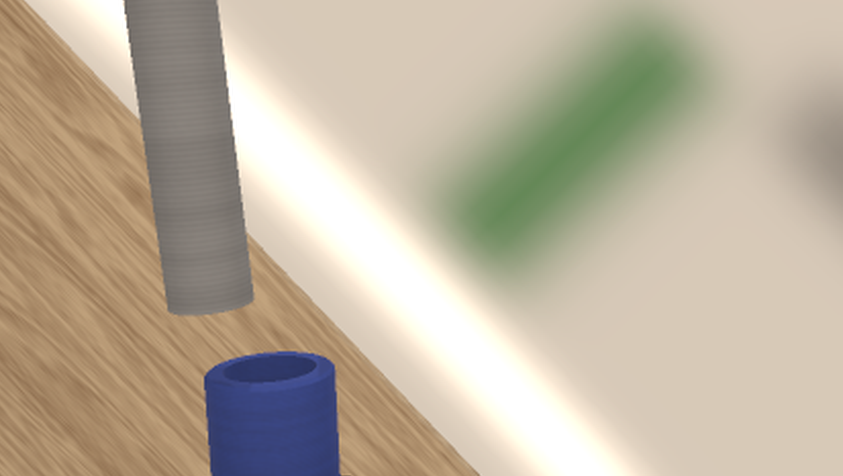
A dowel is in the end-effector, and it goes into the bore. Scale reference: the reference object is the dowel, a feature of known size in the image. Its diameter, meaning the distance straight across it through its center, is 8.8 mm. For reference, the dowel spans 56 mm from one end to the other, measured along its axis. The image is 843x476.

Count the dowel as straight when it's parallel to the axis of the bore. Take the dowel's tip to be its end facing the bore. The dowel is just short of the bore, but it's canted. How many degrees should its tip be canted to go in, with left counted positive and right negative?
+3.3°
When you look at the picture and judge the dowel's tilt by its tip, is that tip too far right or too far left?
The tip is too far right.
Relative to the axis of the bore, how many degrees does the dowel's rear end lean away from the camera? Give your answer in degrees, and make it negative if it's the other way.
-1.3
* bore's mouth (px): (270, 368)
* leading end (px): (211, 303)
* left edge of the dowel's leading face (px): (167, 309)
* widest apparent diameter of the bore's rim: 94 px
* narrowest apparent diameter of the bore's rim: 26 px
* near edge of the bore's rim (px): (272, 381)
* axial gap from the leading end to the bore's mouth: 8 mm
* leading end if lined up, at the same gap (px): (266, 300)
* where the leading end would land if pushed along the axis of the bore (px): (216, 373)
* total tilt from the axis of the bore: 3.5°
